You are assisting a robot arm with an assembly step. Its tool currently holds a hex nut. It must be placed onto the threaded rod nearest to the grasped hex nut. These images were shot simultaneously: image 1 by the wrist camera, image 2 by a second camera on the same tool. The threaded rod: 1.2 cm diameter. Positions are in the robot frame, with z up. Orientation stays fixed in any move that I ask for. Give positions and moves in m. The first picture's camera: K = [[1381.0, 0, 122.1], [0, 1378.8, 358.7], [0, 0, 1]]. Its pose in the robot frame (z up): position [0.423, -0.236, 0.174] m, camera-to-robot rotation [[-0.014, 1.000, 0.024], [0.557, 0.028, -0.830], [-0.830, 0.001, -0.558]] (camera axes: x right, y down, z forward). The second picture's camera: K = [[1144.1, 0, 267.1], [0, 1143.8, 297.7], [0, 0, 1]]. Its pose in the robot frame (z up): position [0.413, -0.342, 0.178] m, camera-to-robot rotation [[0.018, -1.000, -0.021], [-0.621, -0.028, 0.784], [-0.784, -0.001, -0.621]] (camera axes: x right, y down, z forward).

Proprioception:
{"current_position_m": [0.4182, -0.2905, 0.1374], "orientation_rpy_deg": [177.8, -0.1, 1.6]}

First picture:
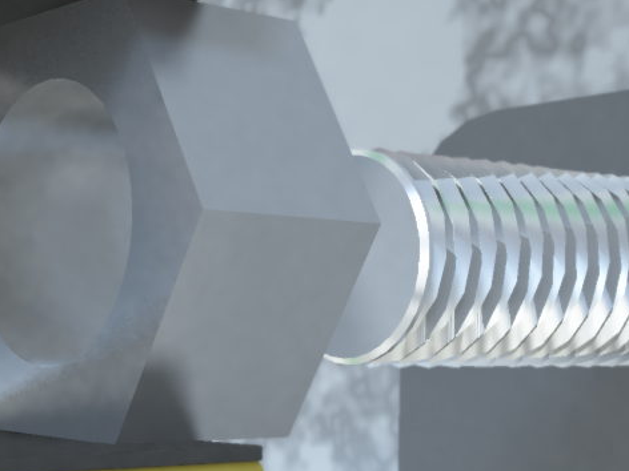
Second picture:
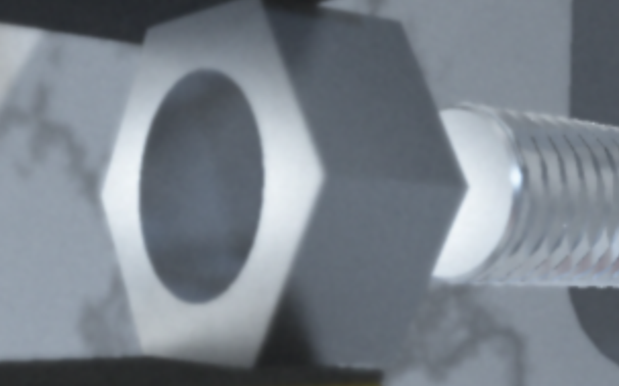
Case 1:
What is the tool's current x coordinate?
0.4182 m

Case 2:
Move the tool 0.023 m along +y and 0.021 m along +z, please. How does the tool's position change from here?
[0.0000, 0.0230, 0.0210]

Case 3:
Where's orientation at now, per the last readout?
[177.8, -0.1, 1.6]
